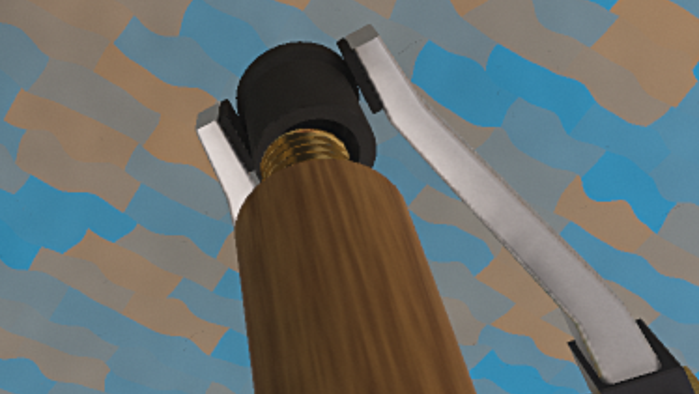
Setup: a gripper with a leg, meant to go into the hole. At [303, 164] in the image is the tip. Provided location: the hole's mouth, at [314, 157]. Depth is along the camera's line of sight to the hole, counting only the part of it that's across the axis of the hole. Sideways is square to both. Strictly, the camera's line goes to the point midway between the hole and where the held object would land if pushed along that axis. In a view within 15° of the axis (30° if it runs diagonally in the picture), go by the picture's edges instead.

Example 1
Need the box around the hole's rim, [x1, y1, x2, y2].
[270, 119, 360, 193]

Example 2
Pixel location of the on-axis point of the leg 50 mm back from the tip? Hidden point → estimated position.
[353, 369]

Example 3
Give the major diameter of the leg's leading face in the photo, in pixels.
82 px

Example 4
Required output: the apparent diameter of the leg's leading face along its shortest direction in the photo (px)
67 px

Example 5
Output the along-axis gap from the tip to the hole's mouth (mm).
11.7 mm

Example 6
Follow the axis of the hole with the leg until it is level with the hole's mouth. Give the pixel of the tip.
[294, 133]

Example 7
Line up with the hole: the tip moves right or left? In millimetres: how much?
Right, 2.2 mm

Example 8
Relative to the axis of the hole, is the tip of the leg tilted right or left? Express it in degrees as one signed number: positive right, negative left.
1

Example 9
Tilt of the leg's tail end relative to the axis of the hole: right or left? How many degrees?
Left, 1 degree

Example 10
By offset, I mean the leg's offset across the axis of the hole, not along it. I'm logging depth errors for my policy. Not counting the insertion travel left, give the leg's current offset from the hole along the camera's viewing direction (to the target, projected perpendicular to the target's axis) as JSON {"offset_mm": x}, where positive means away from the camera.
{"offset_mm": -6.5}

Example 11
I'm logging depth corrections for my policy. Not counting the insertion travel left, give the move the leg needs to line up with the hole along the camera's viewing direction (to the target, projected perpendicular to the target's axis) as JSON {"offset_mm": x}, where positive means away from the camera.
{"offset_mm": 6.5}
